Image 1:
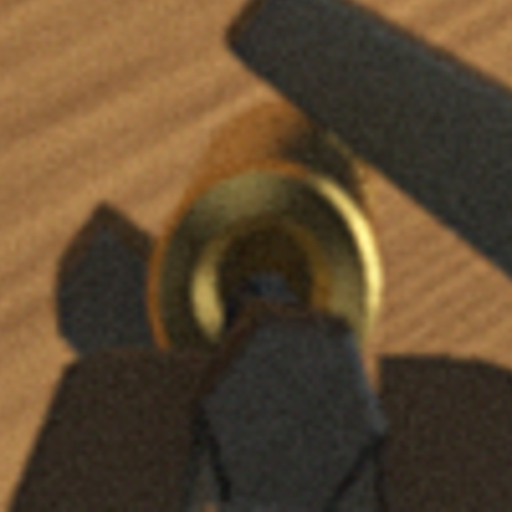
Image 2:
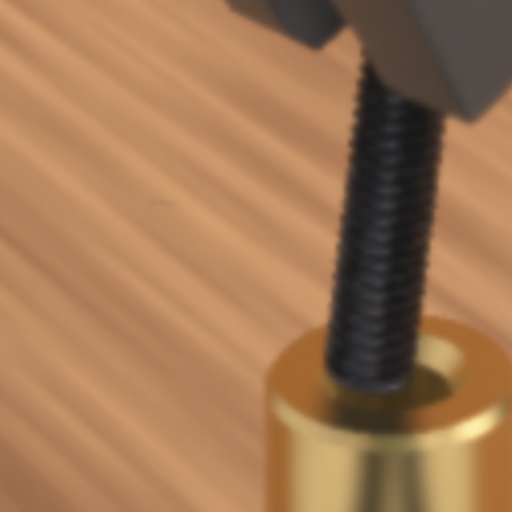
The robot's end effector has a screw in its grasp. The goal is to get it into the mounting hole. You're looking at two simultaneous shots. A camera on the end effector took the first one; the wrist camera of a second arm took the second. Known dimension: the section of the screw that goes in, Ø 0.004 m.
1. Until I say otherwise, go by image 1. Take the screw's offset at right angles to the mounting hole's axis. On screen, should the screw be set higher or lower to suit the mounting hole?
higher
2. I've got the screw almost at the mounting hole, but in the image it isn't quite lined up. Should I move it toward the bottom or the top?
top
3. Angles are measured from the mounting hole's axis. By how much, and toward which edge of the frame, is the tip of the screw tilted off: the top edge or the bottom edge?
4.0° toward the bottom edge
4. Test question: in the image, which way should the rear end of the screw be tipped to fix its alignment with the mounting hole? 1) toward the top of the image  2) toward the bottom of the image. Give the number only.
2
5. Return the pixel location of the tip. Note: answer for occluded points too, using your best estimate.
[261, 320]
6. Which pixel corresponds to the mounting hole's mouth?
[263, 288]
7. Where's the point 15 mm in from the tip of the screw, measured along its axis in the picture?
[279, 382]
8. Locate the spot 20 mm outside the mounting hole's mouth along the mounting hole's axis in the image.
[235, 411]
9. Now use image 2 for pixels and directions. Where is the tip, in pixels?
[368, 369]
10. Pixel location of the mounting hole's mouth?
[393, 369]
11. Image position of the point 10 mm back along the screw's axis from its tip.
[397, 138]
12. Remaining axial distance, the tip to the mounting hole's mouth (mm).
0.4 mm
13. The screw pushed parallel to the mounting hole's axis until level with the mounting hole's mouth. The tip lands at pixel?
[368, 378]
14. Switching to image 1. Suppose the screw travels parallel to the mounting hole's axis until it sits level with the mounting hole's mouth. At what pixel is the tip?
[262, 318]
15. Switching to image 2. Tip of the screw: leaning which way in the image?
Left
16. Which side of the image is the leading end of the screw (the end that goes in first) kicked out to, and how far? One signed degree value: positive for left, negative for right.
6.5°
